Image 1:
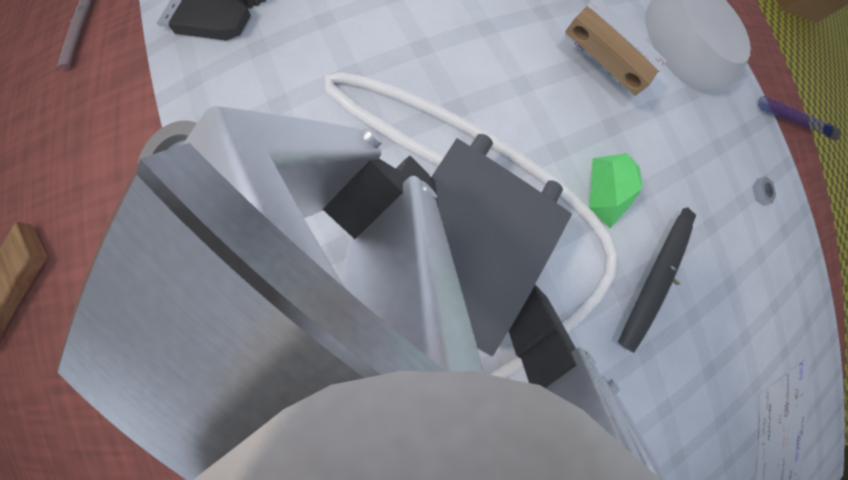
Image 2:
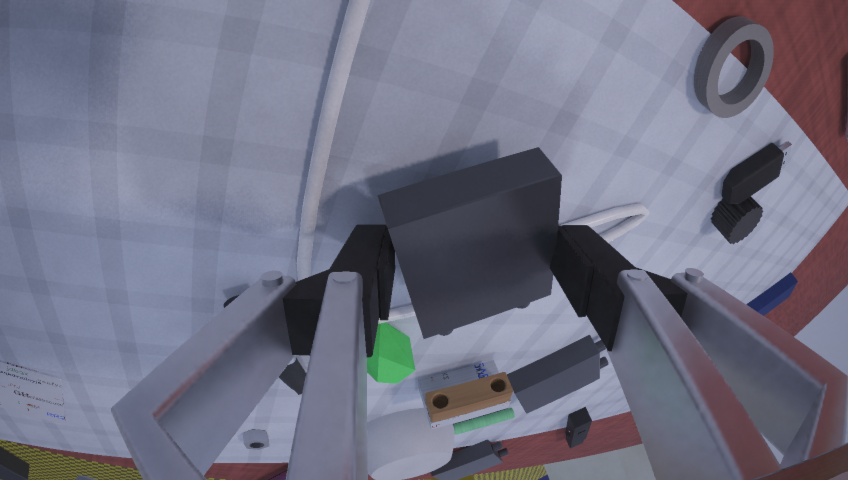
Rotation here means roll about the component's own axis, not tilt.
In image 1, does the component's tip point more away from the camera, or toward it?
Away
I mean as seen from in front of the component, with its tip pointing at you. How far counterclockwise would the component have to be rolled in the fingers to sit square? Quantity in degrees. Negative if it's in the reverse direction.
16
